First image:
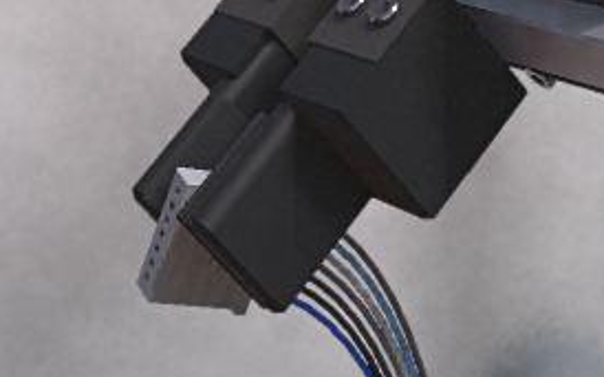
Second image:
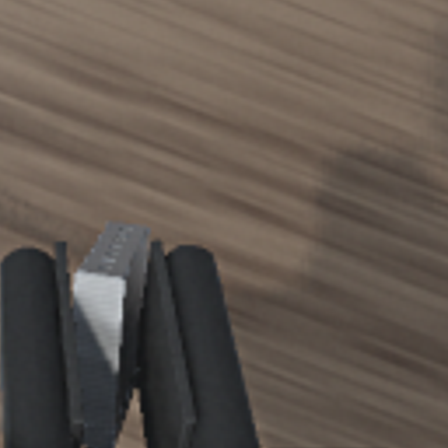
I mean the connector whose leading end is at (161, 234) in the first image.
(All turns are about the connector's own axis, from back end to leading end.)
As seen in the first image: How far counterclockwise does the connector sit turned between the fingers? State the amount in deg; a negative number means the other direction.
-17
